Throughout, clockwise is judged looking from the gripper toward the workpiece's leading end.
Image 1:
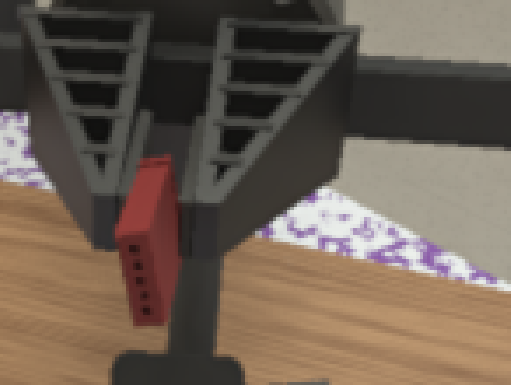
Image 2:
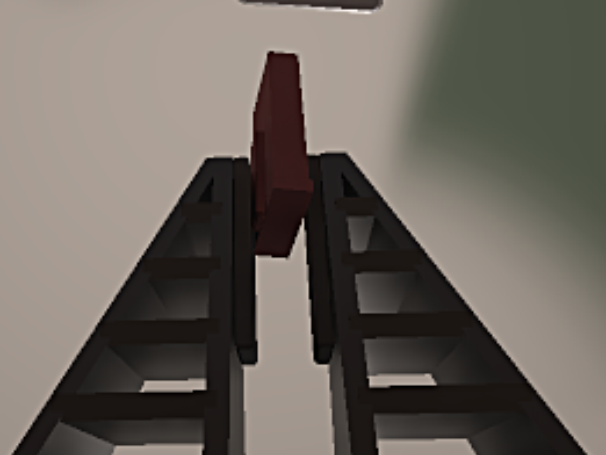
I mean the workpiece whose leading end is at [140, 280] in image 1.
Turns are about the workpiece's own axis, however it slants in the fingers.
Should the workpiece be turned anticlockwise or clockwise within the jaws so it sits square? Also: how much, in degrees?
12° anticlockwise
